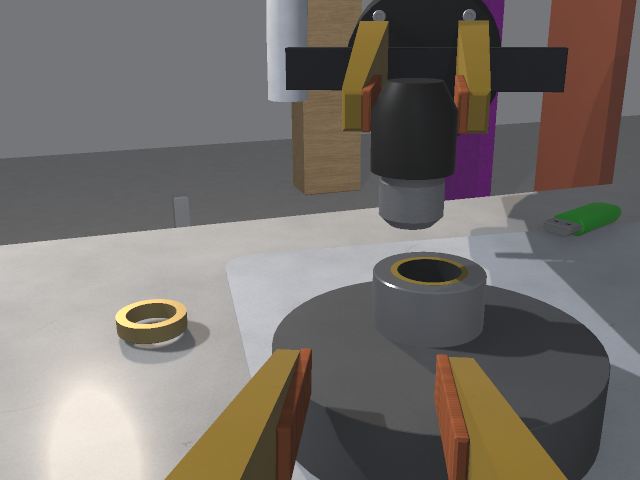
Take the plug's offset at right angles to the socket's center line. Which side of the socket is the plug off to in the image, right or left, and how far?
Left, 5 mm
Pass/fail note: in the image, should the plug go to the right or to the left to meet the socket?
To the right
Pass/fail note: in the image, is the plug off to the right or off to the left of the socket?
Off to the left
